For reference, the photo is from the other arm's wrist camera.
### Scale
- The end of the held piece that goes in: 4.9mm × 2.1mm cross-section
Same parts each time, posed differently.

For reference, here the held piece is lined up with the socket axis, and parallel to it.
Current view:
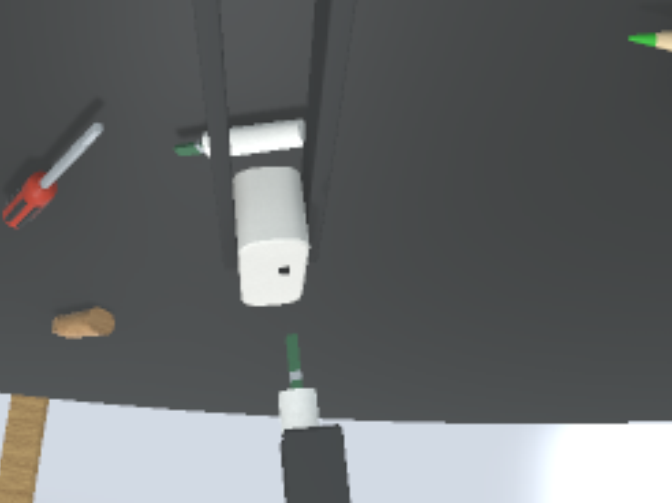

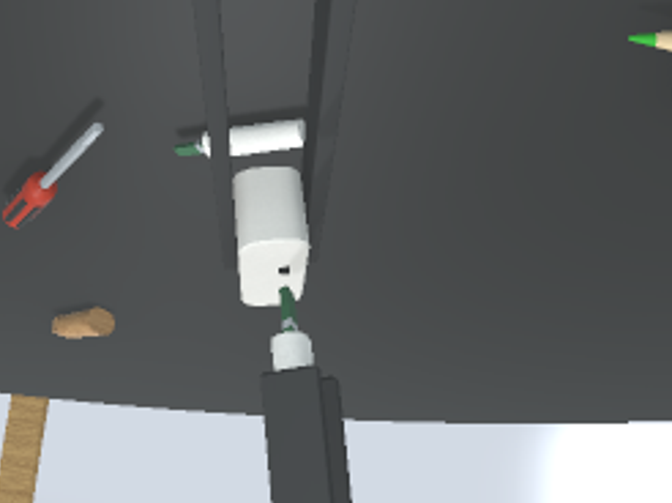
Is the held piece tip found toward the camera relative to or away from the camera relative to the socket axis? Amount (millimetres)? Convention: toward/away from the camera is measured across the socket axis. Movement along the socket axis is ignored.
Away, 3.9 mm
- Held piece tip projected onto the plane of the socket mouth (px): (284, 277)

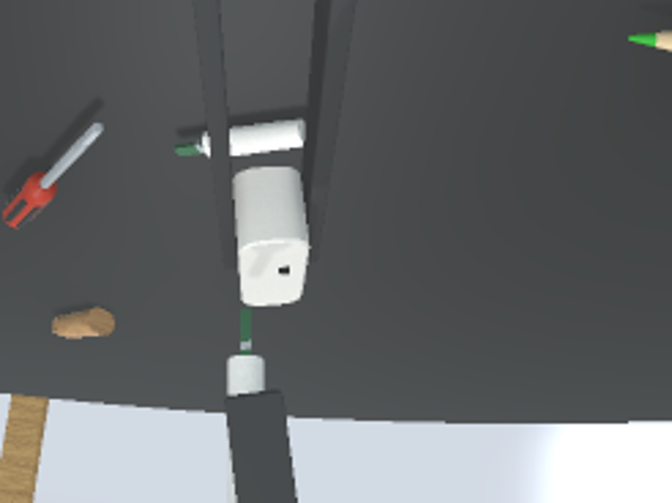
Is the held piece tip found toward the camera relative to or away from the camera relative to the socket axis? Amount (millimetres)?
Away, 7.2 mm
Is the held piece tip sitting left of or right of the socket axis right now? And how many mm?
Left, 8.6 mm
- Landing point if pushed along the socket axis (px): (244, 286)

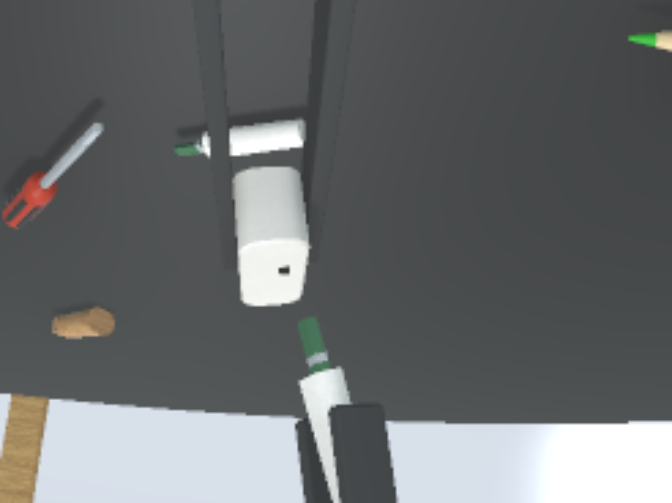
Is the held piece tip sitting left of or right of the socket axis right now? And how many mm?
Right, 3.1 mm
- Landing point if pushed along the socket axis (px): (299, 269)

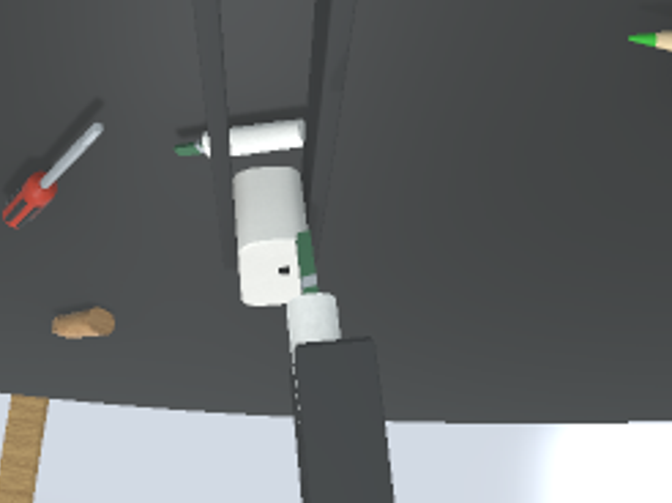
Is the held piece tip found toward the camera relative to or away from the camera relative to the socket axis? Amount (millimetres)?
Toward, 34.8 mm
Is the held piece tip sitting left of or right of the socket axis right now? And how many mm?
Right, 3.9 mm
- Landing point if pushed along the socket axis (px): (296, 190)

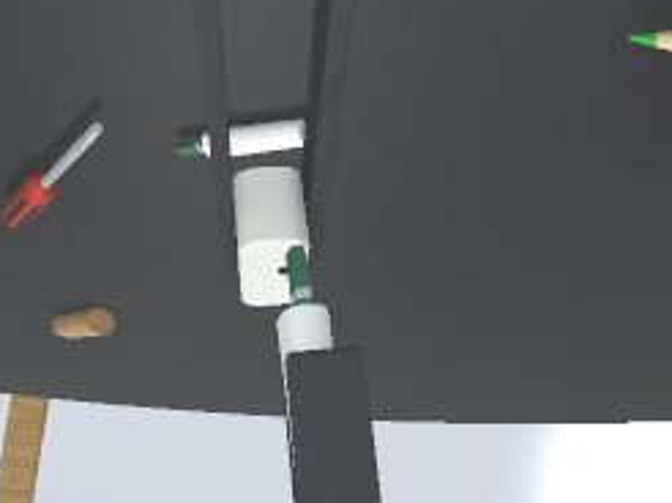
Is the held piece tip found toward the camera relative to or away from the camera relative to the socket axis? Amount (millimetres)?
Toward, 29.6 mm
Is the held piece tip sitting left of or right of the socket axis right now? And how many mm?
Right, 2.2 mm
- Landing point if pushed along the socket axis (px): (288, 205)

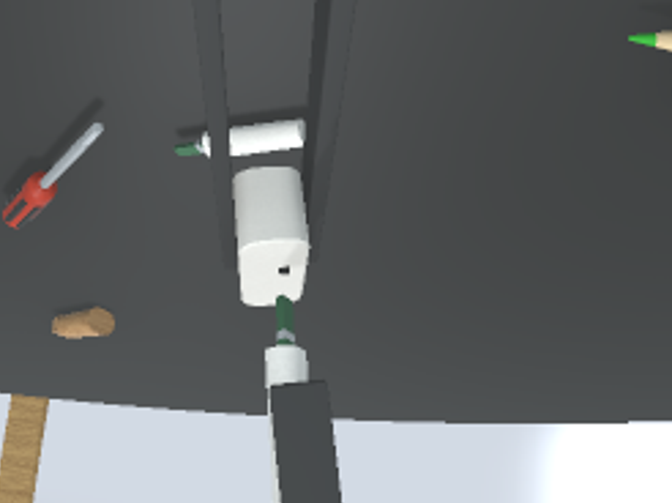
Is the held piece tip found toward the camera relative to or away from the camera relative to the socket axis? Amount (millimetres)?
Away, 2.8 mm
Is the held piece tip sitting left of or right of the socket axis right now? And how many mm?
Left, 0.8 mm
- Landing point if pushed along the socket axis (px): (280, 275)

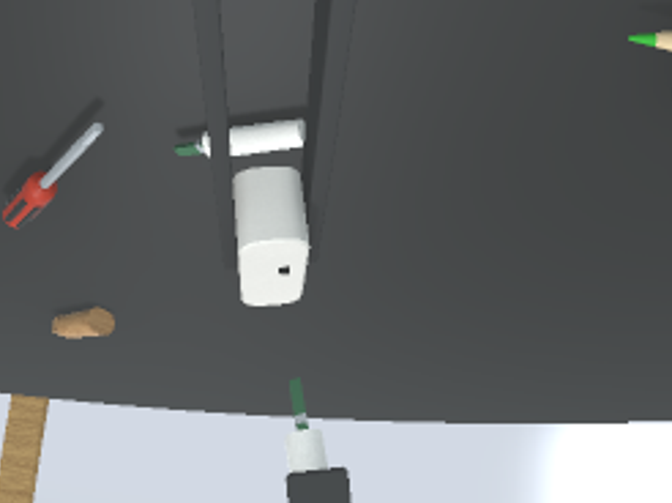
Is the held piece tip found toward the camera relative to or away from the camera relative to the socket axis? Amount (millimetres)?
Away, 3.2 mm
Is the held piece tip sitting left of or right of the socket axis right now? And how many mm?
Left, 0.2 mm
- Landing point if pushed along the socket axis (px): (283, 276)
